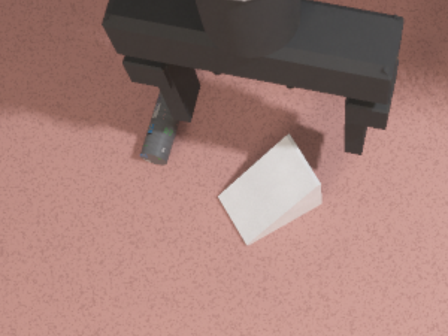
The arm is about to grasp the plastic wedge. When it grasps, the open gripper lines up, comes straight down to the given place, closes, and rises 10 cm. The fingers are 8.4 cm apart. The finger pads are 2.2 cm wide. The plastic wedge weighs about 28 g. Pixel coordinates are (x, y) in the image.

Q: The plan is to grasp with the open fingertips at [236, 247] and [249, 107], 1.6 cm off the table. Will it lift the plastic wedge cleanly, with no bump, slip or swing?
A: No.
